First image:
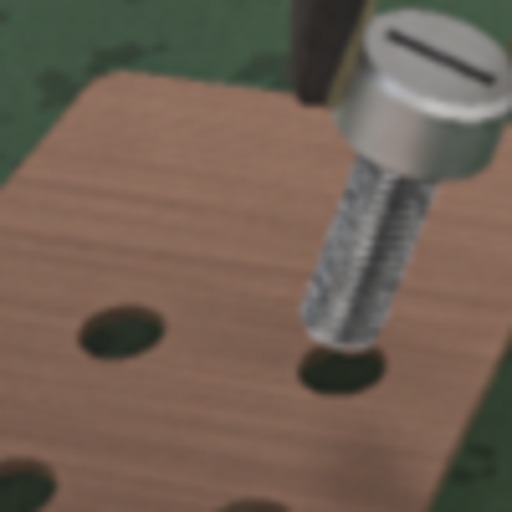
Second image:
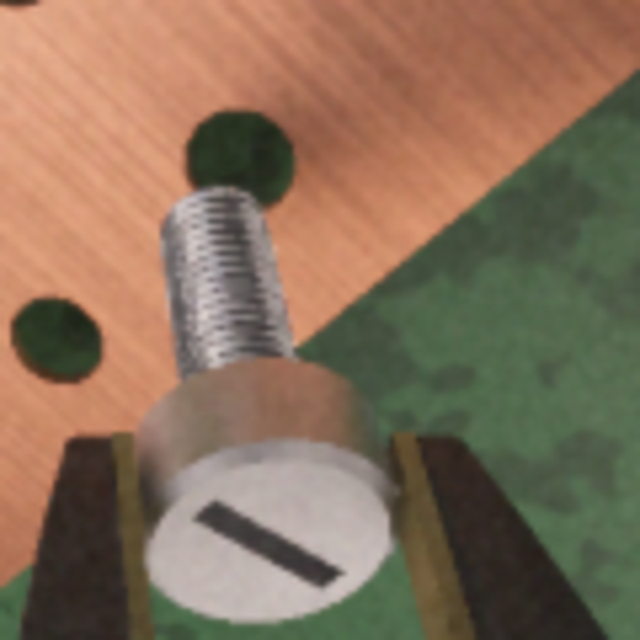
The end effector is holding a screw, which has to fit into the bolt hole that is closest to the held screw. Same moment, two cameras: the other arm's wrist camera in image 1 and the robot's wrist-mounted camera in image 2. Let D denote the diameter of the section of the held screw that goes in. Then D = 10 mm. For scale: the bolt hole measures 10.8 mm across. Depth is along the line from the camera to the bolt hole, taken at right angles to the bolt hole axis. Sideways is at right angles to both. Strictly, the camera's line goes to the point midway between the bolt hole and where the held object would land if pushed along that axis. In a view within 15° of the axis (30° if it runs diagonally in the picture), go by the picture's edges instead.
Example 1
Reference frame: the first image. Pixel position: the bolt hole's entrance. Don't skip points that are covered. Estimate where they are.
[342, 367]
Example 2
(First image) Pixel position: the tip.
[339, 323]
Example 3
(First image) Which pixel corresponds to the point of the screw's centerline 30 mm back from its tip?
[414, 125]
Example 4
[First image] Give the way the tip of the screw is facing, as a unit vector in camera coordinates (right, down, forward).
[-0.36, 0.78, 0.51]
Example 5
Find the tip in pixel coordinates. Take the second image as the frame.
[212, 229]
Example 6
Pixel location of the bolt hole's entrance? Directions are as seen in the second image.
[238, 164]
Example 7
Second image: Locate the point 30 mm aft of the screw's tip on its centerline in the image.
[253, 455]
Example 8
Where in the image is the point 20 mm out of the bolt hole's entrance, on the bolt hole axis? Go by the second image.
[188, 258]
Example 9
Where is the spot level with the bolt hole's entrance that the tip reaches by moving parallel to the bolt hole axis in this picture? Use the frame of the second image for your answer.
[233, 190]
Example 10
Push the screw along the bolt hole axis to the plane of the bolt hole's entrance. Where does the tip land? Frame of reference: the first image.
[346, 381]
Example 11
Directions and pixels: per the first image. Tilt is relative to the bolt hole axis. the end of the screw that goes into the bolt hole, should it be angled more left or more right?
right
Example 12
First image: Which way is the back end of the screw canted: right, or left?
It's canted right.
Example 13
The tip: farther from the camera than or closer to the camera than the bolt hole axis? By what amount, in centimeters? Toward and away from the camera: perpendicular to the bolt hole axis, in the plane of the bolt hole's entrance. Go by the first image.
closer, 0.26 cm
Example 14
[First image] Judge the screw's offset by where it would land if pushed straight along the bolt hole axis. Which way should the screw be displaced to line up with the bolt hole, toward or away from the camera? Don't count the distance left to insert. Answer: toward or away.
away
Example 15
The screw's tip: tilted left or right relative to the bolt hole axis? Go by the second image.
left
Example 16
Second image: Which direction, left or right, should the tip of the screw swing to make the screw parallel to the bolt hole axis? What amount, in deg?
right, 21 degrees
